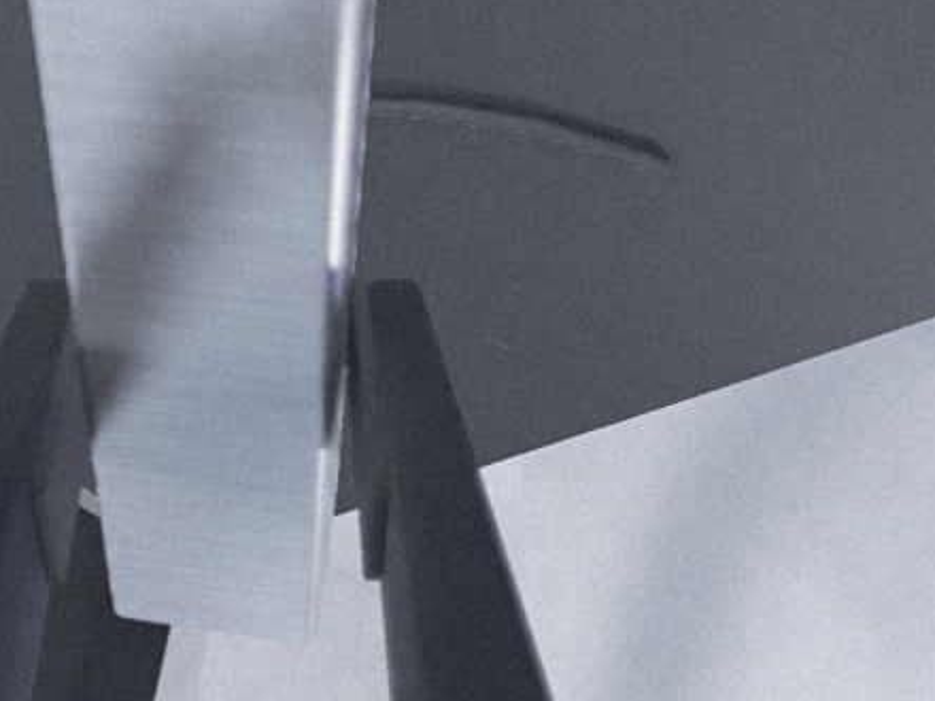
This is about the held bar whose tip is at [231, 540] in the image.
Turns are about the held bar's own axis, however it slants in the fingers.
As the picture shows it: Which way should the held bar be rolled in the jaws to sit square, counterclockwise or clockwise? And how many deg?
counterclockwise, 9 degrees
